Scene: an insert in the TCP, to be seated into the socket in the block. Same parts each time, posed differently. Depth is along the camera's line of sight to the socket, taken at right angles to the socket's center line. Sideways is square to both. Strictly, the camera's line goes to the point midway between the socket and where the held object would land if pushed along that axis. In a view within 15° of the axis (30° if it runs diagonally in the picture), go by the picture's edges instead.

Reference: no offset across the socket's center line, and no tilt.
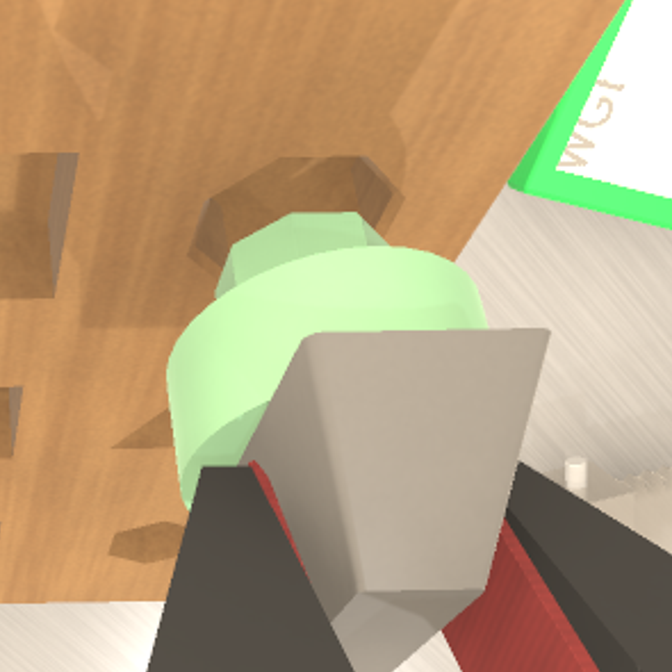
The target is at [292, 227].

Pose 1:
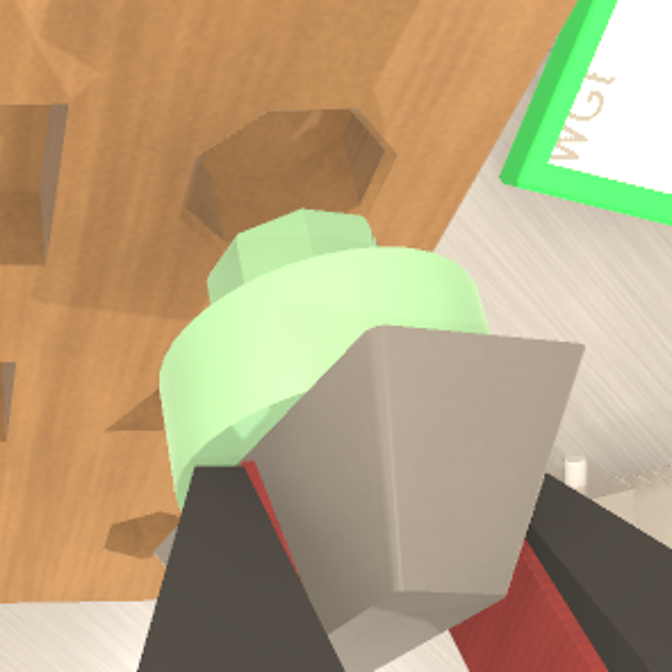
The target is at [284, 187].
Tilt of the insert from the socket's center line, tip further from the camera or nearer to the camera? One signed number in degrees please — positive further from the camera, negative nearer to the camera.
-3.4
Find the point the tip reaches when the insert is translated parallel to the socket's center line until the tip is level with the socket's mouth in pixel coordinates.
[279, 202]
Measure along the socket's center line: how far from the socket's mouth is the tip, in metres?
0.009 m

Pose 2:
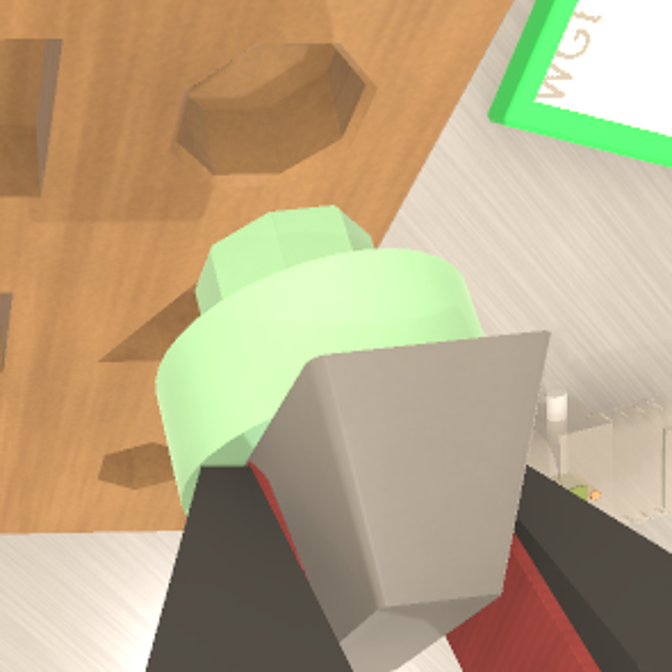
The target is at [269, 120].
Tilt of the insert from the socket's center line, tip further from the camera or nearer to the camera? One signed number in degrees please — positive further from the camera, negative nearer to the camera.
-5.1
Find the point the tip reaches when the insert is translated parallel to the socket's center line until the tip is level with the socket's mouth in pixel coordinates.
[253, 117]
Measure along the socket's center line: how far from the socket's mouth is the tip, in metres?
0.020 m

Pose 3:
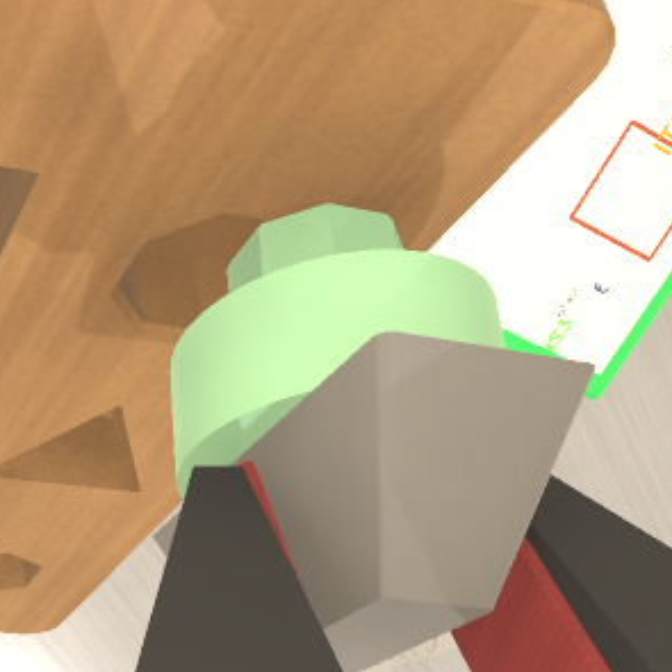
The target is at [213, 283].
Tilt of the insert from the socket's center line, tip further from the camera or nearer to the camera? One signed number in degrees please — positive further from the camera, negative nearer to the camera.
-2.2
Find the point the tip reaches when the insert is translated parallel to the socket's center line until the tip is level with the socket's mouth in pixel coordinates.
[312, 243]
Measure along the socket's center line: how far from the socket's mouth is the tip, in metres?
0.002 m

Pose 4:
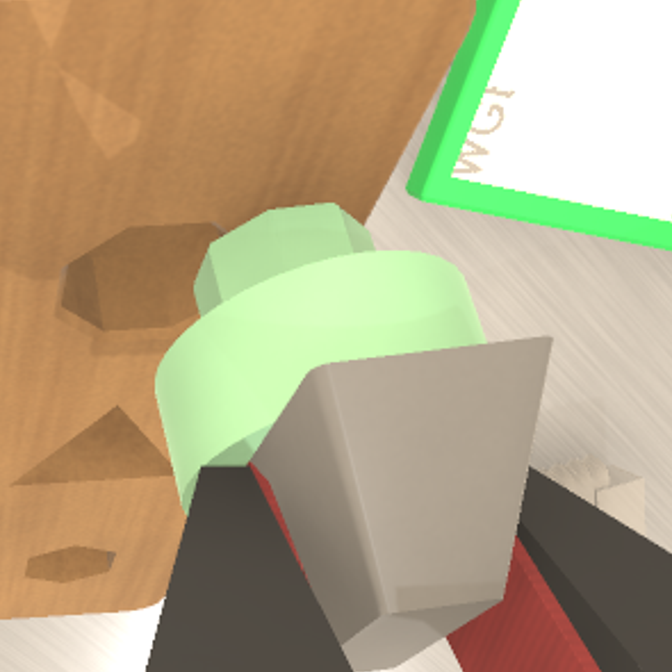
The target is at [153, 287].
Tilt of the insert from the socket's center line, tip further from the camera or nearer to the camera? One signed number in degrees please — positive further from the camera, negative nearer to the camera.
-4.1
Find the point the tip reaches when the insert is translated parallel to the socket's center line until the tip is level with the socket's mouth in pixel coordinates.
[275, 246]
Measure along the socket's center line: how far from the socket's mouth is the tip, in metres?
0.001 m

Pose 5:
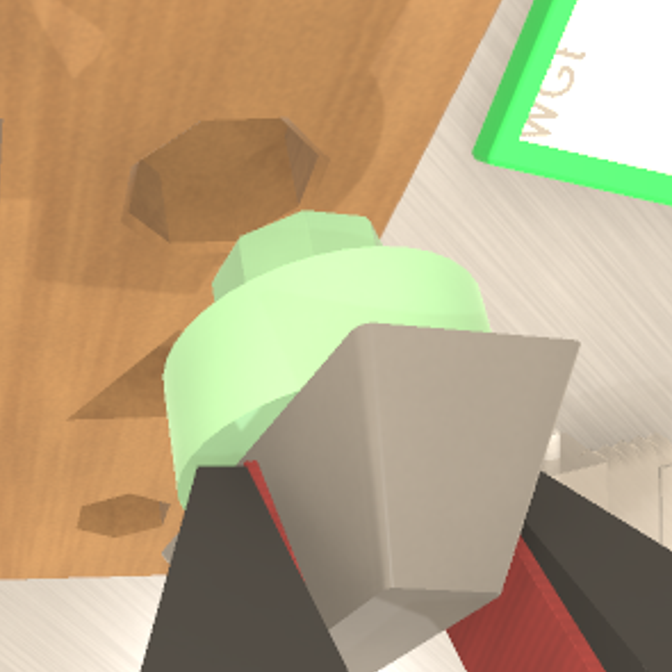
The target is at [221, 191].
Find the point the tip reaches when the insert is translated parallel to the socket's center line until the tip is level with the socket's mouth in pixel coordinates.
[283, 190]
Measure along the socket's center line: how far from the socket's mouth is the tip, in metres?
0.010 m

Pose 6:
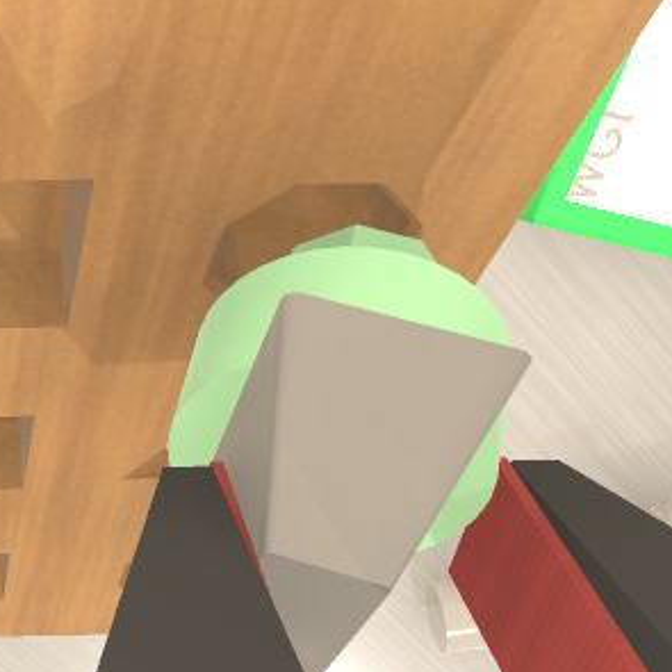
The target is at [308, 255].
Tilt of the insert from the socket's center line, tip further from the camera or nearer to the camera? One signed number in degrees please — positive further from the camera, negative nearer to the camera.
10.4
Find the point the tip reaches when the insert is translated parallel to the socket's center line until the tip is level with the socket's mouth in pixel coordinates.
[357, 263]
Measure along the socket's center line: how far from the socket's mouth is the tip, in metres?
0.003 m

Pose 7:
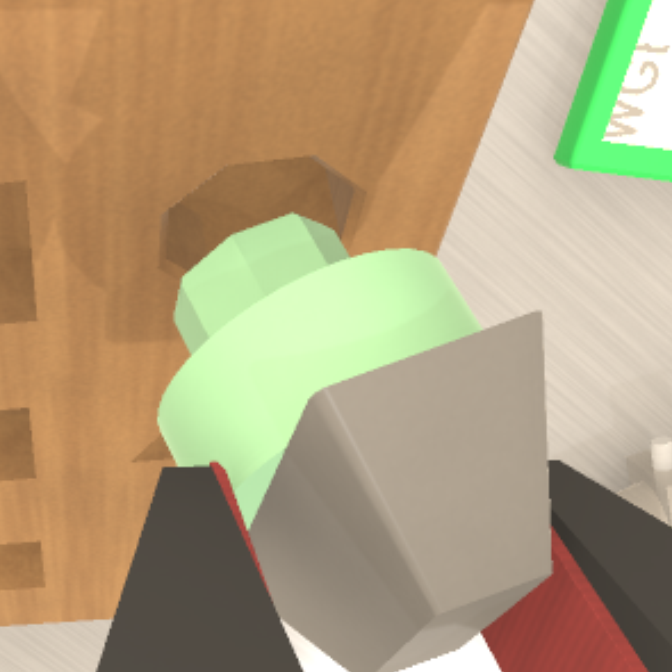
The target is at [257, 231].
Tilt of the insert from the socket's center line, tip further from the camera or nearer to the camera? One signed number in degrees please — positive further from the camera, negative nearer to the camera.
-10.0
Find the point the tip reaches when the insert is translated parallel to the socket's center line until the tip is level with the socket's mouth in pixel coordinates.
[239, 221]
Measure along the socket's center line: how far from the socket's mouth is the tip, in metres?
0.007 m
